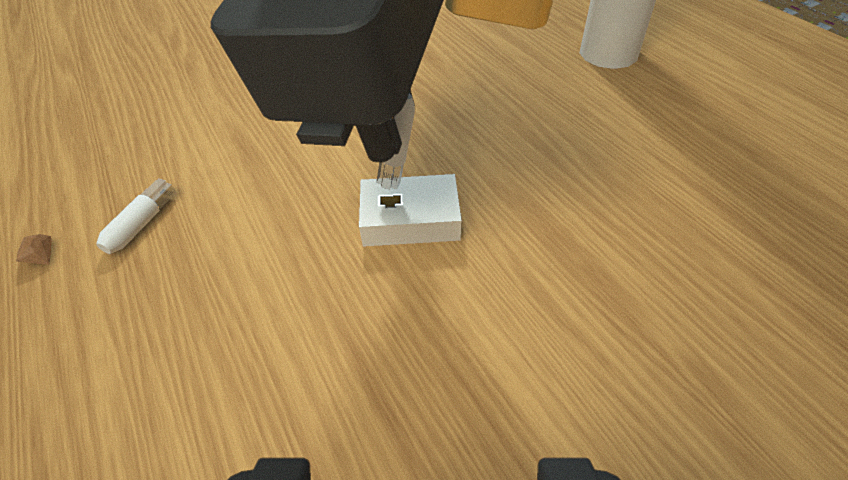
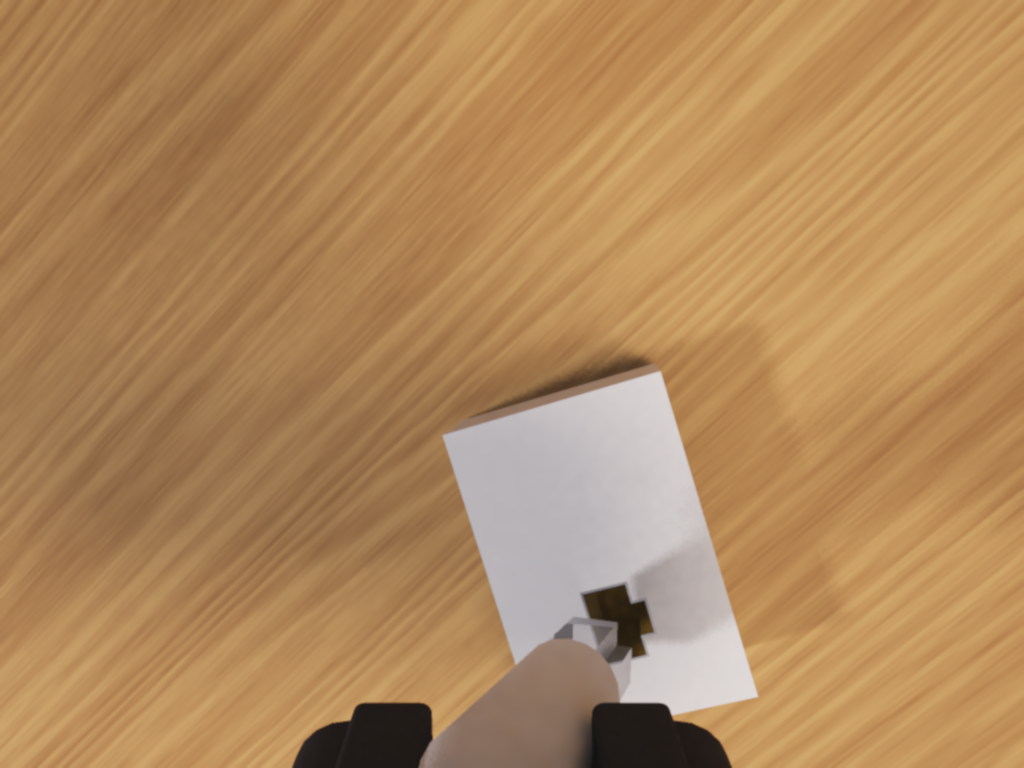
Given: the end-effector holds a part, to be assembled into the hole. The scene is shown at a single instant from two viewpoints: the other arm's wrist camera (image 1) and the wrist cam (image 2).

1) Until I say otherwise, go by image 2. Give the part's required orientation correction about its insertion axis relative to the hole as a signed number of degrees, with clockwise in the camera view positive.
-18°

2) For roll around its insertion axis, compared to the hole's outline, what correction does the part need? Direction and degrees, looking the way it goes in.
Counterclockwise 18°

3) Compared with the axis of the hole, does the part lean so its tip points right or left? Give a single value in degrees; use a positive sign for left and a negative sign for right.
-11

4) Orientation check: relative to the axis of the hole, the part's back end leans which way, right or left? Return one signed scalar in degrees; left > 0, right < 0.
11

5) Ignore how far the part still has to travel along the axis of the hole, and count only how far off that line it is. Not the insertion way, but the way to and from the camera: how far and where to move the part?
1.4 mm closer to the camera

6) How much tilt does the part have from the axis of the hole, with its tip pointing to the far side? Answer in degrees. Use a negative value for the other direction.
10

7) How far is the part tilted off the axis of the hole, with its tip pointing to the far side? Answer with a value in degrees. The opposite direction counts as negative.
10

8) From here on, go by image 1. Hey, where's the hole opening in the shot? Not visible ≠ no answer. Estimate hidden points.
(390, 200)

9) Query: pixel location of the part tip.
(388, 183)

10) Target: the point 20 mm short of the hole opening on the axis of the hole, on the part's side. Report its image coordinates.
(387, 172)

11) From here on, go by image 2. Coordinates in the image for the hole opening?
(614, 624)

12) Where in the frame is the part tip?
(594, 658)

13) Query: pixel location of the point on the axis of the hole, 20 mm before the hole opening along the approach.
(614, 688)

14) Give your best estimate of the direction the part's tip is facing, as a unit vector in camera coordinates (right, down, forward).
[0.33, 0.07, 0.94]

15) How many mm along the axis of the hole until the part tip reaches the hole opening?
9.4 mm

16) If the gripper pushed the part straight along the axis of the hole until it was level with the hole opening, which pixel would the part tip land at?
(595, 631)

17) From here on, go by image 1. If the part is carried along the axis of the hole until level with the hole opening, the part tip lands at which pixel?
(389, 195)

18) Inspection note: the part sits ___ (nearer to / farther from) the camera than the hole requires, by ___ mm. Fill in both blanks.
Farther from, 3.2 mm

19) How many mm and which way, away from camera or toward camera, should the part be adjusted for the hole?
3.2 mm toward the camera.
